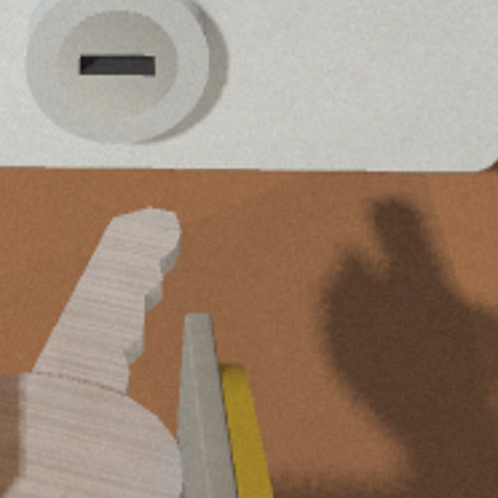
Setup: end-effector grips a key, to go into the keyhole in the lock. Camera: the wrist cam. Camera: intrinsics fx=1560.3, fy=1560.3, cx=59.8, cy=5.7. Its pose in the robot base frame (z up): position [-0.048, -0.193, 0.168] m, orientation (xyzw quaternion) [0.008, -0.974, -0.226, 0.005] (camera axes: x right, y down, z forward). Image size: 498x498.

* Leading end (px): (161, 219)
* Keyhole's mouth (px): (117, 65)
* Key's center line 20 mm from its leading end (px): (103, 341)
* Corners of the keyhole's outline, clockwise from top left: (79, 54), (155, 55), (154, 75), (79, 74)
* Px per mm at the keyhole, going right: 8.3
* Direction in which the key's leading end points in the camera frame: [0.32, -0.43, 0.85]
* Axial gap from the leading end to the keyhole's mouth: 0.0344 m
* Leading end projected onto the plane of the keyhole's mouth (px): (143, 58)
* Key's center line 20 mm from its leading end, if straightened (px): (176, 346)
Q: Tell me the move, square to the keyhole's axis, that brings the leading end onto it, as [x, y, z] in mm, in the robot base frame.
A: [3.1, 1.0, 0.0]
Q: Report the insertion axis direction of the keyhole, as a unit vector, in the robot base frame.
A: [0.00, 0.00, -1.00]
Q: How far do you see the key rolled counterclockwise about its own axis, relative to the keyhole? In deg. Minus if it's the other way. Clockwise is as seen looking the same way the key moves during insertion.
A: 0
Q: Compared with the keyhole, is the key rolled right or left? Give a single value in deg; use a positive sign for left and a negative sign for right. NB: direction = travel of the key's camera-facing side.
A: 0
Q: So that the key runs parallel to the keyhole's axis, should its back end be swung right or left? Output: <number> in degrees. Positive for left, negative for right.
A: -19
